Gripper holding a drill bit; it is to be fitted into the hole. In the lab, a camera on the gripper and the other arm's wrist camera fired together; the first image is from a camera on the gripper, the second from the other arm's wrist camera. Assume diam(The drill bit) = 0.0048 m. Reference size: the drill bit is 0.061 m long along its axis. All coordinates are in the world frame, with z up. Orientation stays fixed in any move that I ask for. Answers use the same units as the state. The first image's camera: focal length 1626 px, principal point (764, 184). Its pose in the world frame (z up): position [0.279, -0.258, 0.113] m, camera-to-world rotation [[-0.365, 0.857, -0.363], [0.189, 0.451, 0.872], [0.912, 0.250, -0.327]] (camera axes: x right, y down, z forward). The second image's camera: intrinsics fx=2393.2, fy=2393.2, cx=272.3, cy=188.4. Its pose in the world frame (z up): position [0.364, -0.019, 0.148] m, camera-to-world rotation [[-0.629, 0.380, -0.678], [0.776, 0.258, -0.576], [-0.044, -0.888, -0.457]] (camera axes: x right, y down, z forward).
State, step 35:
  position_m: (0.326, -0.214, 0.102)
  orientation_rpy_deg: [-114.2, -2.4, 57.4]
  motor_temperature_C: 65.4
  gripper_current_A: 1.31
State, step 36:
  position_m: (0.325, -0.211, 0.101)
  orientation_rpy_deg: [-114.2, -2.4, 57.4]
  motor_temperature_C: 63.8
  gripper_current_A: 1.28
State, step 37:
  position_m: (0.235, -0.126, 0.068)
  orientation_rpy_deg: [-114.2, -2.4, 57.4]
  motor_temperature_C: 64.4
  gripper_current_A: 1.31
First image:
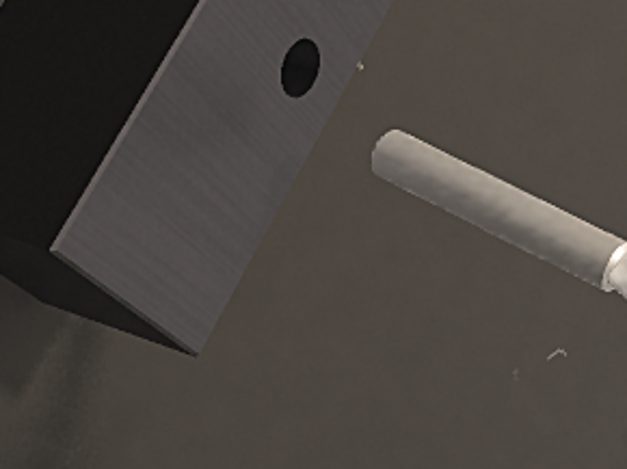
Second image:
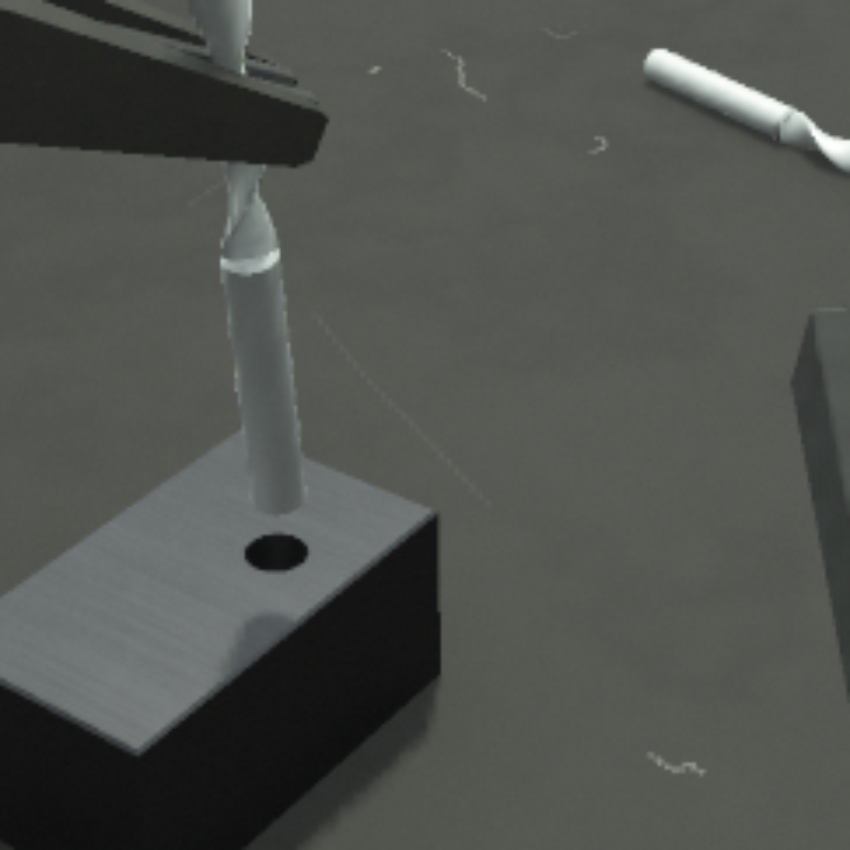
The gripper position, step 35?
(0.326, -0.214, 0.102)
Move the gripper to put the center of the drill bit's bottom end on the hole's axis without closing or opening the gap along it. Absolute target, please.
(0.231, -0.130, 0.068)
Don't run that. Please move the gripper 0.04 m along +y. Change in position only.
(0.000, 0.040, 0.000)
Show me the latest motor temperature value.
64.4 C
